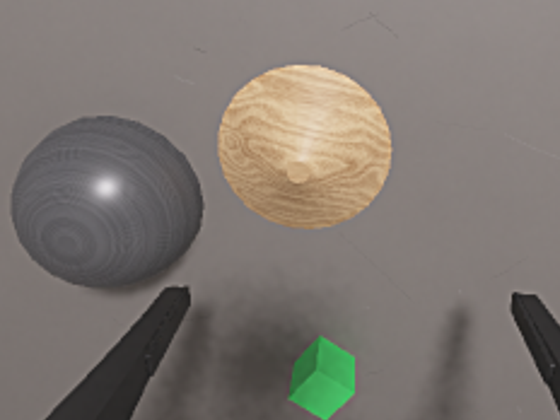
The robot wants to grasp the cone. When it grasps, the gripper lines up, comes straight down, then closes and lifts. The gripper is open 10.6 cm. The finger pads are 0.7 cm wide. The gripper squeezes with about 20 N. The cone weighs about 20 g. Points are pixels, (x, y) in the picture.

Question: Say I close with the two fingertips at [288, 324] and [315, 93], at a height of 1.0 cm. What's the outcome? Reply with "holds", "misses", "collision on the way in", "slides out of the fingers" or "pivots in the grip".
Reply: slides out of the fingers
